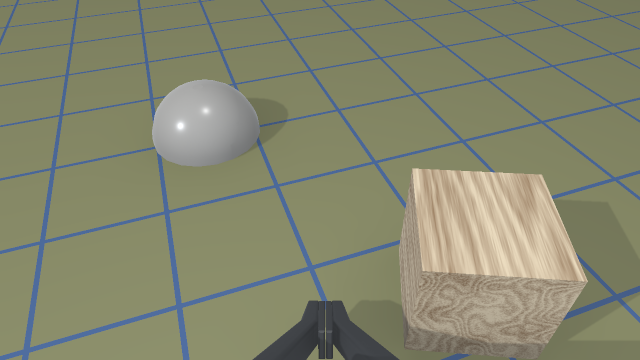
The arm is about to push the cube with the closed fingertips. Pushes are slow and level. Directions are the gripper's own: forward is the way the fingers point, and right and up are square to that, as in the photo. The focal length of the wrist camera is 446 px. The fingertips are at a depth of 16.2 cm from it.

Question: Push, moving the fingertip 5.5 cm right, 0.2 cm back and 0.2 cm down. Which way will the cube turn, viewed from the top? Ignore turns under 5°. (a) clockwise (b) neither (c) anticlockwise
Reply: c

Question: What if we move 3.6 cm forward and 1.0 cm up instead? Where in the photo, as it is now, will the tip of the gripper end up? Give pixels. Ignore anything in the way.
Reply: (325, 257)

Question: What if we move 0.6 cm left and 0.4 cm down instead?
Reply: (308, 322)

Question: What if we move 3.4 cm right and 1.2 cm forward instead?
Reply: (412, 299)
